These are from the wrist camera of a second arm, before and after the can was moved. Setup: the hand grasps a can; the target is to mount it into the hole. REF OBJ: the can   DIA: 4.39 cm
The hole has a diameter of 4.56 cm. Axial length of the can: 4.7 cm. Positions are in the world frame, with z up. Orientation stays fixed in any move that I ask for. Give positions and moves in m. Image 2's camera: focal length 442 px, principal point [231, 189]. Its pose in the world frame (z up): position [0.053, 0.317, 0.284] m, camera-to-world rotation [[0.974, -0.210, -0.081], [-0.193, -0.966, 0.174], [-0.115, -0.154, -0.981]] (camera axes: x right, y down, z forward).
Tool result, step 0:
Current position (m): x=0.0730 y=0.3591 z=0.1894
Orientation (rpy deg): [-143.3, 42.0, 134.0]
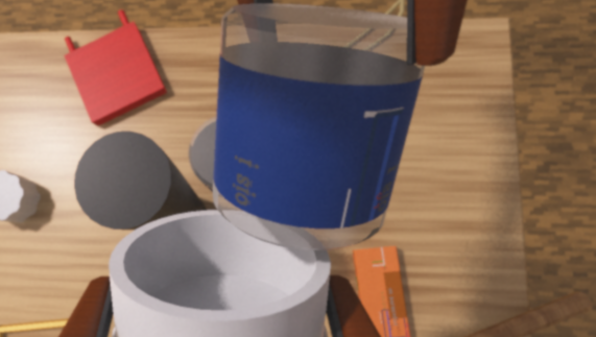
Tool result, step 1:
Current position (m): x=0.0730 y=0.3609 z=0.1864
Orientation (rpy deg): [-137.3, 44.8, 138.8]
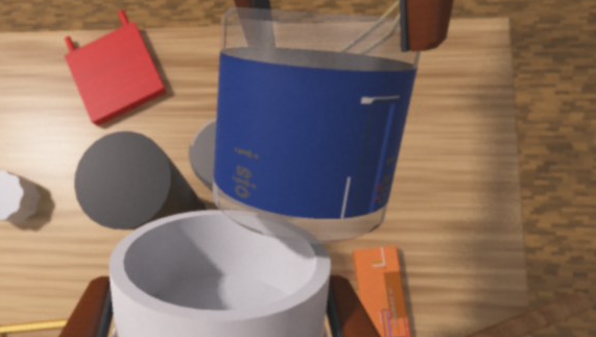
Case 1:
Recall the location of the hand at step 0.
x=0.0730 y=0.3591 z=0.1894
